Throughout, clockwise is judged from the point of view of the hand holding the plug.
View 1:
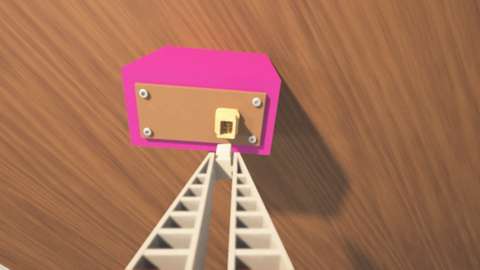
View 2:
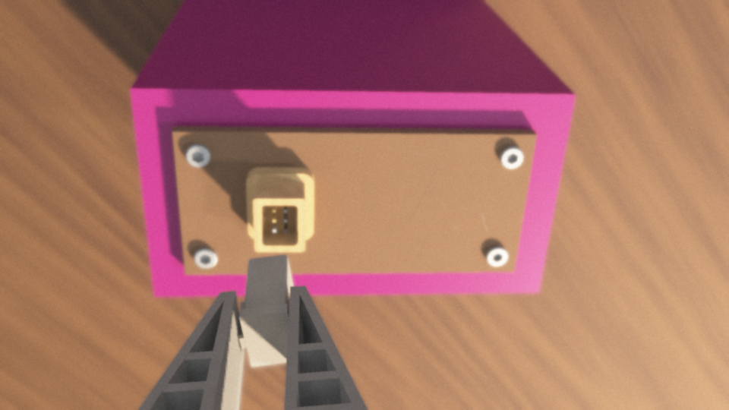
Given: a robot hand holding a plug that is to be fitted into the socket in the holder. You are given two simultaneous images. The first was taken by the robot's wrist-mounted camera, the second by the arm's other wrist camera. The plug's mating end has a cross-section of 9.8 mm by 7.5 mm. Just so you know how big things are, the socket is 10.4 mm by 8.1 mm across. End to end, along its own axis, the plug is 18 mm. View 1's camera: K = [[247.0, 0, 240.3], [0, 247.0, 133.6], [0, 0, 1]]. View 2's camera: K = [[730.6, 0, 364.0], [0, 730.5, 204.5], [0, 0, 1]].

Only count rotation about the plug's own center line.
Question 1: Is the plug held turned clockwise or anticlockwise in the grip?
Anticlockwise
